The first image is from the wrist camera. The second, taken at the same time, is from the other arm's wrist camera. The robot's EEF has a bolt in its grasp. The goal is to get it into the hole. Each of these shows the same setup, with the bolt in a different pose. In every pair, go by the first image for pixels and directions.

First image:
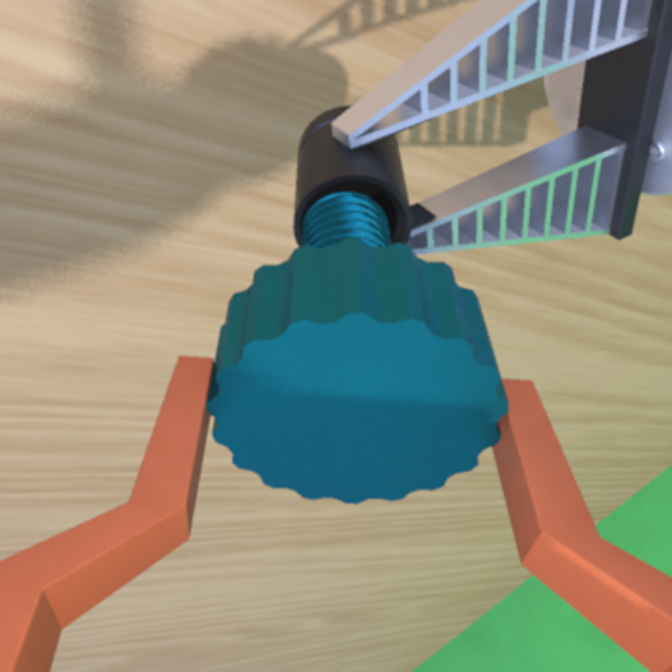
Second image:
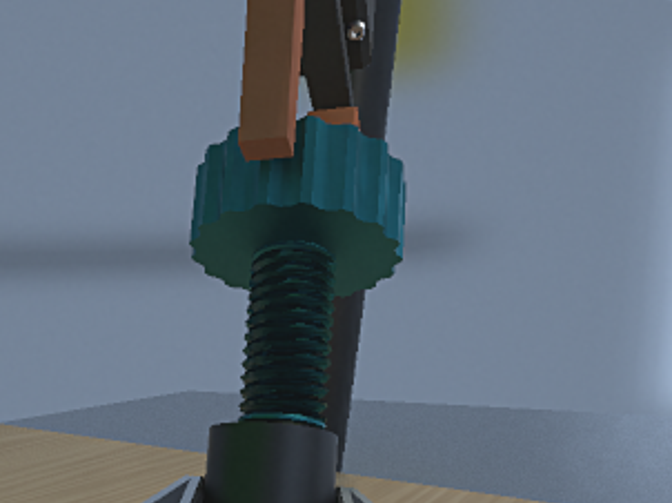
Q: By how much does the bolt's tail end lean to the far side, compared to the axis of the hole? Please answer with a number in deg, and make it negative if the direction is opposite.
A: 0
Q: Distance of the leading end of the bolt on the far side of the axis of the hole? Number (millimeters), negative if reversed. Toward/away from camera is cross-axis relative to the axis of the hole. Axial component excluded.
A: -2
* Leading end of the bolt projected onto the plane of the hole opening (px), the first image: (344, 222)
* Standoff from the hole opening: 2 mm

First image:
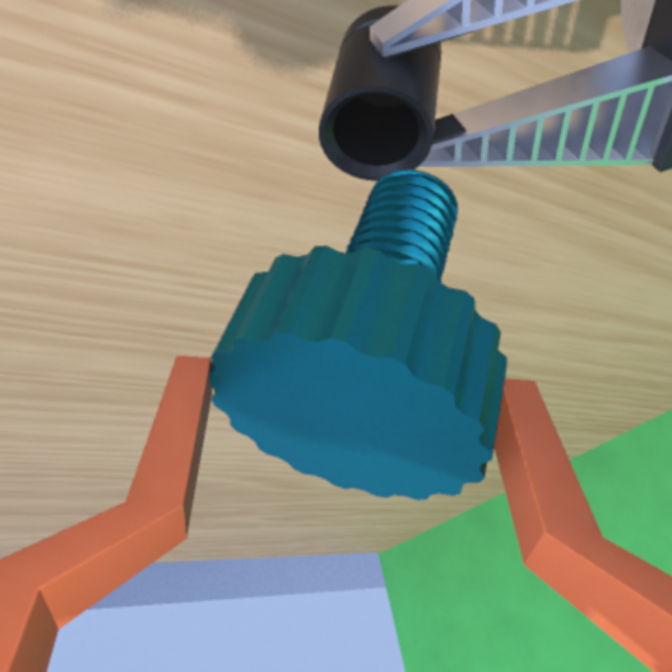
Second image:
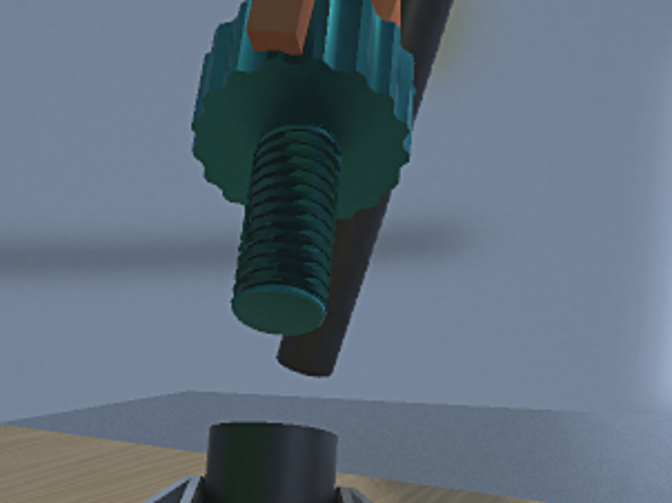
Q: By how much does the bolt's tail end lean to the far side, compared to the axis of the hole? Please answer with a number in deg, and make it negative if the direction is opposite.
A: -2
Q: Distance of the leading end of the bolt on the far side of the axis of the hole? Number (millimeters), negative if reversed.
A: -1
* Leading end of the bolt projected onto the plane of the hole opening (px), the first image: (421, 138)
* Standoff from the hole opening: 23 mm

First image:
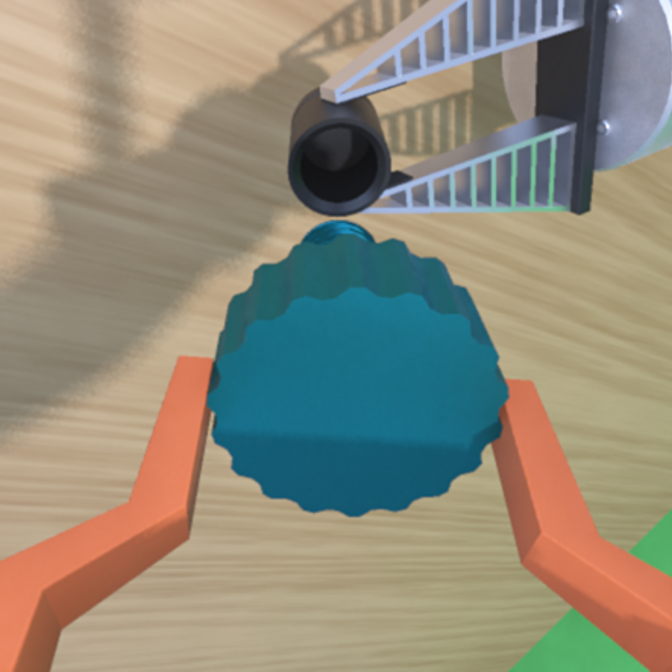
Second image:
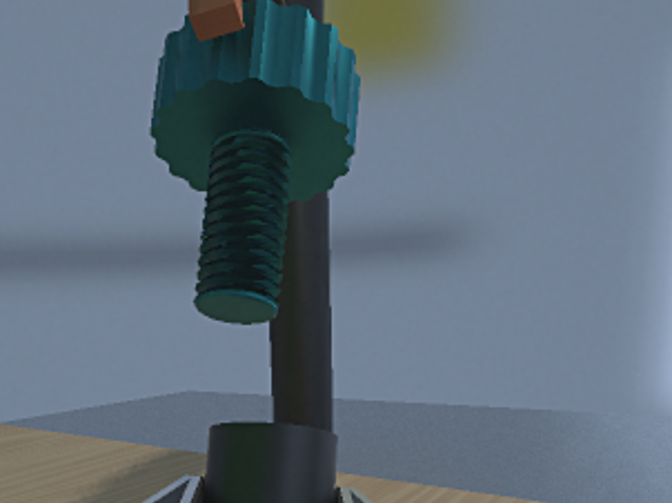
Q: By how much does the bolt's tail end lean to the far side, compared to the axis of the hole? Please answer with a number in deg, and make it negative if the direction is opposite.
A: -1
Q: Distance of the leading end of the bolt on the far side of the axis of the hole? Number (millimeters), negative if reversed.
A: +11
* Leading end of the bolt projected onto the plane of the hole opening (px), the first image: (333, 207)
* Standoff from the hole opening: 28 mm

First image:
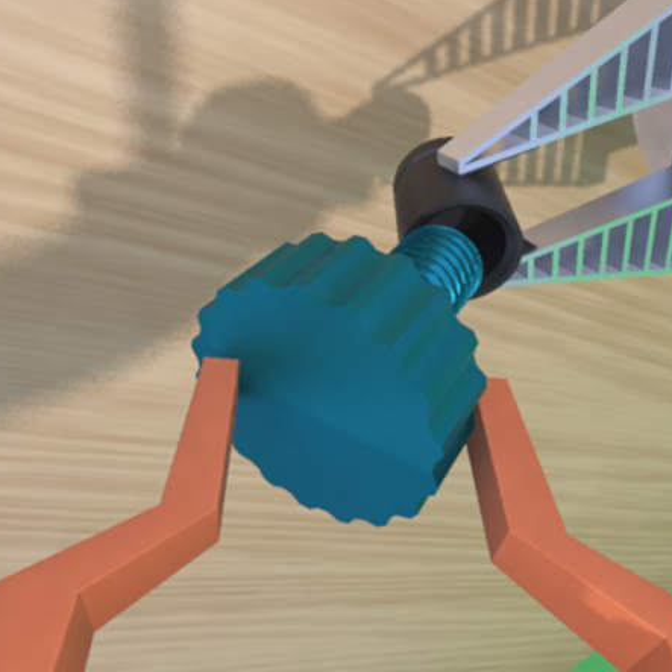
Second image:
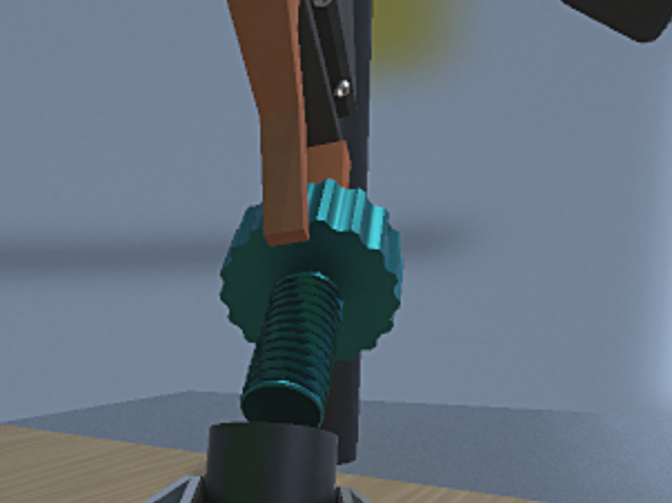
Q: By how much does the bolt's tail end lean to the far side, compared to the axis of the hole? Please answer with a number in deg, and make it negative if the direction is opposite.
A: -12
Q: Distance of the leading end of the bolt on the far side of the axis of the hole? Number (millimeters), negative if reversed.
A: -2
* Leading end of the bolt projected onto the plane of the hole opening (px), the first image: (438, 250)
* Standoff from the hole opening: 6 mm

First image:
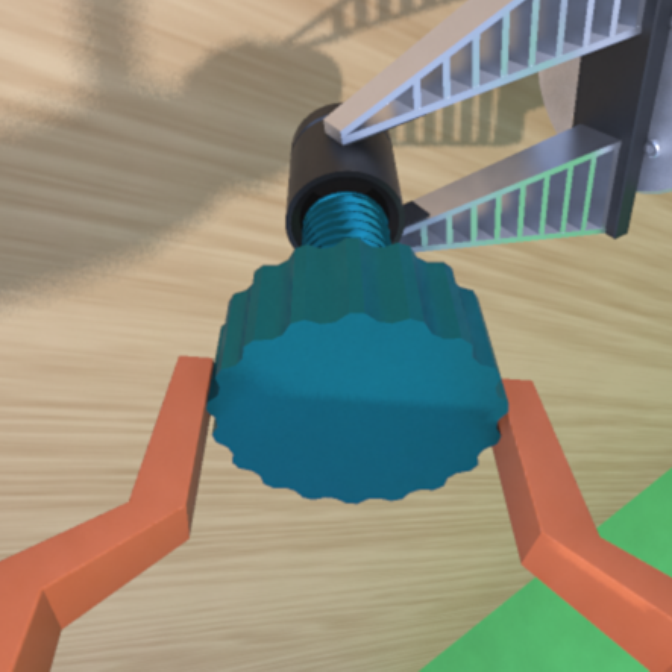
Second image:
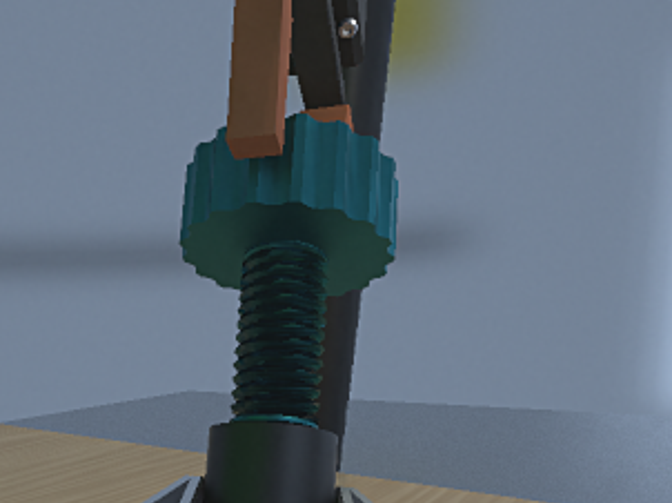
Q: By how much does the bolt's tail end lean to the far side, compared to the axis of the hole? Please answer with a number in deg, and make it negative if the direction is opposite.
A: 0
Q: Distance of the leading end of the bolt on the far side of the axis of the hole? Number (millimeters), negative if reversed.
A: 0
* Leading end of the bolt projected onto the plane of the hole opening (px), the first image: (344, 224)
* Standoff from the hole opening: 1 mm

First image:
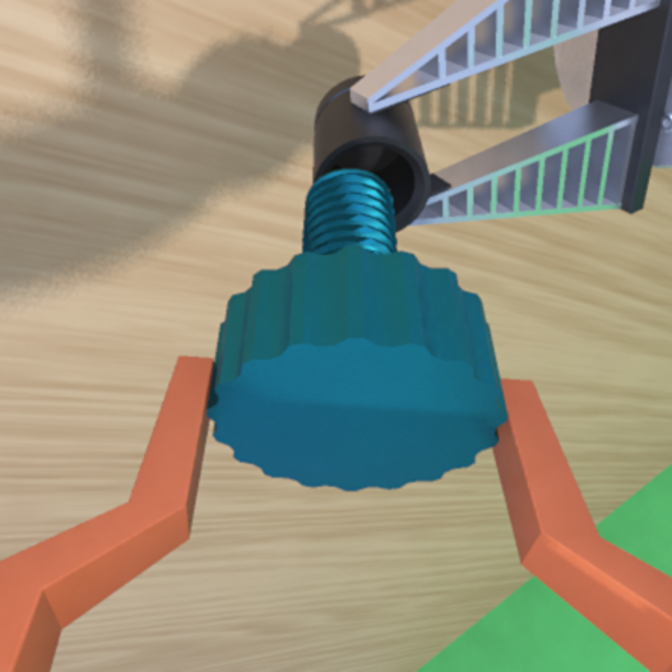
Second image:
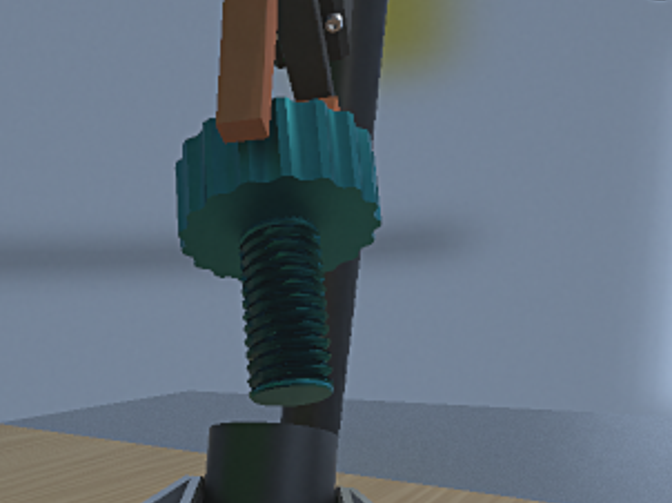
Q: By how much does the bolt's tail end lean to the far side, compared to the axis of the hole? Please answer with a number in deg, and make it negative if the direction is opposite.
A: +8
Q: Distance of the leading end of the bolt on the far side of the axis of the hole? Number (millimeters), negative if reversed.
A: -3
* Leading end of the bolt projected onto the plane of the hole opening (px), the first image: (346, 181)
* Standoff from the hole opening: 10 mm
